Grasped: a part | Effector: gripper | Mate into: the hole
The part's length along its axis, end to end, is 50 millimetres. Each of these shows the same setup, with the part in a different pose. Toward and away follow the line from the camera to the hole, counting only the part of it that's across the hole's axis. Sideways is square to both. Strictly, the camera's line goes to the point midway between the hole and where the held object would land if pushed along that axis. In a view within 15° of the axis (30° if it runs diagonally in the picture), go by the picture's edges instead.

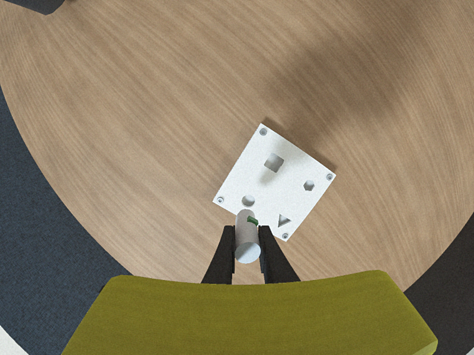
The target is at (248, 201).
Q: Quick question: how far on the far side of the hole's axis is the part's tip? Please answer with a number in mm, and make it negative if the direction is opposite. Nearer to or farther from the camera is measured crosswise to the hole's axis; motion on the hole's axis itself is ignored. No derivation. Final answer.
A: 0.3

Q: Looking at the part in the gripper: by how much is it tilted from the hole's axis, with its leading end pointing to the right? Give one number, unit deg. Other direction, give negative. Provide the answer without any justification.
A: -2

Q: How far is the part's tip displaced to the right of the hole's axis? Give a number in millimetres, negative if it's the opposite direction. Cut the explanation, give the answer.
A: -2.9

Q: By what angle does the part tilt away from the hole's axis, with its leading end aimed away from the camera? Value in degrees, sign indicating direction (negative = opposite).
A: 0

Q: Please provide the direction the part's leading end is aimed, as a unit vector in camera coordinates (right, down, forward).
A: [0.00, -0.28, 0.96]

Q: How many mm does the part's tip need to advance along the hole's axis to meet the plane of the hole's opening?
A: 27.9 mm

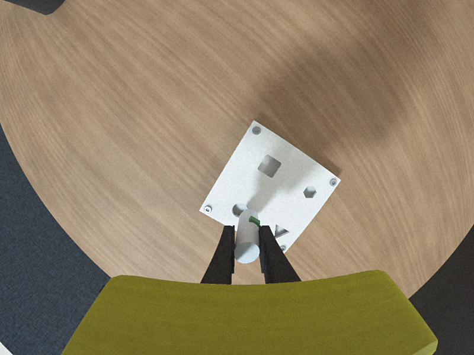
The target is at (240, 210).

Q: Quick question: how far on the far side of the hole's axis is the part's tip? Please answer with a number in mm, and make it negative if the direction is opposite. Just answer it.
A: 2.7

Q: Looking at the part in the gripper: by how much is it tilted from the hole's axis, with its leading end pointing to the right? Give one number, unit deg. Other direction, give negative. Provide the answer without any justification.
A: 3

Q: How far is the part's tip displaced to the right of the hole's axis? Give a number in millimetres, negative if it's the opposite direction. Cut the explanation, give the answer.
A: 6.9

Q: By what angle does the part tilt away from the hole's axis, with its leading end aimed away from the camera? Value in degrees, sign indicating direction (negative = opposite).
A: 0

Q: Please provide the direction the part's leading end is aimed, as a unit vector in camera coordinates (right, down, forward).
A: [0.07, -0.28, 0.96]

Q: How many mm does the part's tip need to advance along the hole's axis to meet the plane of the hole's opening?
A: 3.0 mm

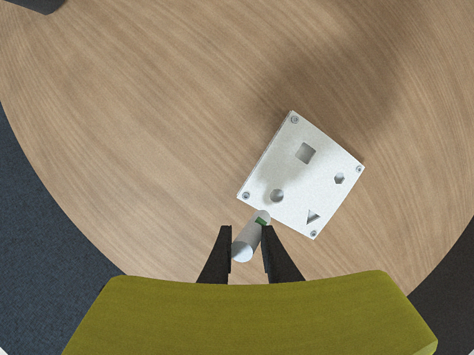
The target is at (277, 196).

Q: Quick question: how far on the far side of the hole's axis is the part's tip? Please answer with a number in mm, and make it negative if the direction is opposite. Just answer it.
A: 6.3

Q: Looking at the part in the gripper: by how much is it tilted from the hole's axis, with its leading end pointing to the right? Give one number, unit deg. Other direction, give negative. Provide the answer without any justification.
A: 20

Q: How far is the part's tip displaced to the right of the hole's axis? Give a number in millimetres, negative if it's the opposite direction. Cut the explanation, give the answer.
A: -16.0

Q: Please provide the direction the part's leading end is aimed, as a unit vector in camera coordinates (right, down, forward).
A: [0.36, -0.27, 0.89]

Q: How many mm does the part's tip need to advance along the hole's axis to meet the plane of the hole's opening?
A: 12.4 mm

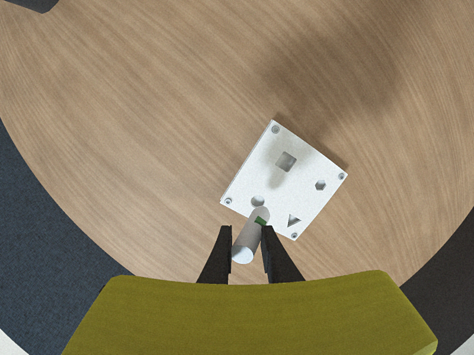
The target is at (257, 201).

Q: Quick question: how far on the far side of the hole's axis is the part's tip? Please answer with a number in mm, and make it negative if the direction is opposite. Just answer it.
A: -1.6

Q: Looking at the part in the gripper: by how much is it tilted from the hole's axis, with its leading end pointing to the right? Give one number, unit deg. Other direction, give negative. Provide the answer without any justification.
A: 20

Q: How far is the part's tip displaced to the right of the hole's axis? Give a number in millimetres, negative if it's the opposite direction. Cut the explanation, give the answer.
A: 2.3

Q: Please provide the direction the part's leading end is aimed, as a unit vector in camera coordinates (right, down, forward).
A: [0.34, -0.38, 0.86]

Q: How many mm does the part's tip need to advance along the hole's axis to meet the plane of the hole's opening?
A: 20.5 mm

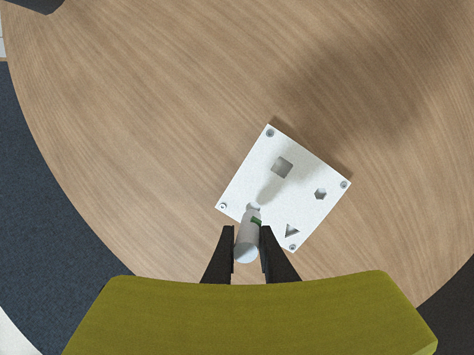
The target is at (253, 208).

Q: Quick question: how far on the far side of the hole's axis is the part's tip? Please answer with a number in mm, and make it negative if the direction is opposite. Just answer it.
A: 0.2

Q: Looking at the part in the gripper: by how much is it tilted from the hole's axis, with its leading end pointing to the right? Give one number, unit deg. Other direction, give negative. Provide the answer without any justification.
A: 0

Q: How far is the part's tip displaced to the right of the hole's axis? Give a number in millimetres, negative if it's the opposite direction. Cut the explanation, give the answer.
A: 0.1

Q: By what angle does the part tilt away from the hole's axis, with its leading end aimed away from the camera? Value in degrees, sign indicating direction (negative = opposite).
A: 0

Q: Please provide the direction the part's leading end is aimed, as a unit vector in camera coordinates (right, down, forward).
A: [0.14, -0.28, 0.95]

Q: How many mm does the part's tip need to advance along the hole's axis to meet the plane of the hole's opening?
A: 11.6 mm

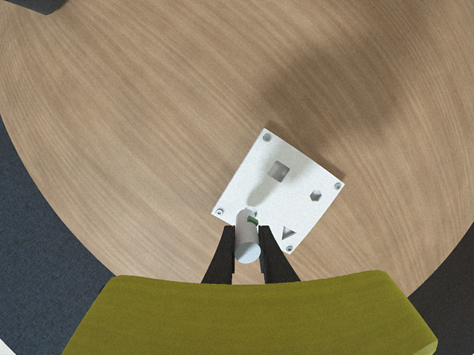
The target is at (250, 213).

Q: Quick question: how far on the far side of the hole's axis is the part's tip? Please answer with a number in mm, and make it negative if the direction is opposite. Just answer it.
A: -3.5

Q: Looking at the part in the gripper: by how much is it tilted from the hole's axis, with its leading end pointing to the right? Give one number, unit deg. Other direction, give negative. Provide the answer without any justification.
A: -1

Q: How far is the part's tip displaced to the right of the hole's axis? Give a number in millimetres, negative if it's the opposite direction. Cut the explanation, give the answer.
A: -4.4

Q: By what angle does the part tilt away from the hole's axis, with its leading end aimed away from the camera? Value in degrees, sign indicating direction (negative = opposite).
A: 0

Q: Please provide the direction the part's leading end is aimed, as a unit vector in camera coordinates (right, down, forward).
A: [0.00, -0.28, 0.96]

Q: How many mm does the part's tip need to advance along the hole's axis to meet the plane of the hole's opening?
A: 10.0 mm

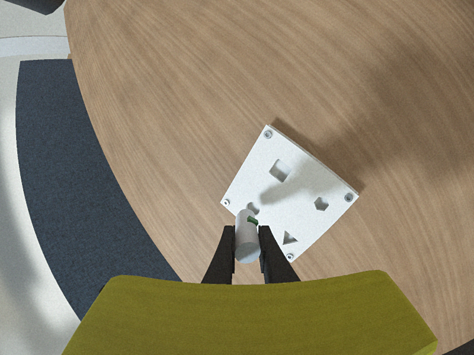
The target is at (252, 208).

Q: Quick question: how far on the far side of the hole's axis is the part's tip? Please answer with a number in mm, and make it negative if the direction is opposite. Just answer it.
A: -0.4

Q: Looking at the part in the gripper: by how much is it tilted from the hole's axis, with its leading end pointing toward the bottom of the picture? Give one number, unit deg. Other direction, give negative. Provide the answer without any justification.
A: -21

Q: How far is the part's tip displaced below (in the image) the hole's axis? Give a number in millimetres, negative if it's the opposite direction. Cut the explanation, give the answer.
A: -0.4

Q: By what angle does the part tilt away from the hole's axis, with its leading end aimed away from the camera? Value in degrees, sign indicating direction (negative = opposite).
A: 21

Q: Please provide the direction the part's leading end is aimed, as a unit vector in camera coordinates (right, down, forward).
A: [0.00, -0.28, 0.96]

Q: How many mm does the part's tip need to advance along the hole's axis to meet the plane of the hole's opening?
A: 14.0 mm

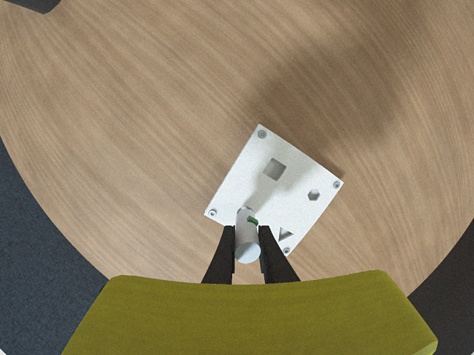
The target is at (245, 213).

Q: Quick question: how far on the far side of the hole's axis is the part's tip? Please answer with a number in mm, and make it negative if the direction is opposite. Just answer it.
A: 0.0

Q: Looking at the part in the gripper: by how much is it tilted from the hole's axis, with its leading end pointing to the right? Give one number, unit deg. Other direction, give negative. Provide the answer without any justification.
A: 0

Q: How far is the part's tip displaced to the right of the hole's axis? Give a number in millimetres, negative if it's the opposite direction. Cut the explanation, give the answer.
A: 0.0

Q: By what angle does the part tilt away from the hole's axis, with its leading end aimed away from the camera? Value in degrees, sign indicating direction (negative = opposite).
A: 0

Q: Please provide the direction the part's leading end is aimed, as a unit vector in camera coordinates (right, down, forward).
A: [0.00, -0.28, 0.96]

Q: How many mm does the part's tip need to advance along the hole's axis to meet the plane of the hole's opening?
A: 2.0 mm
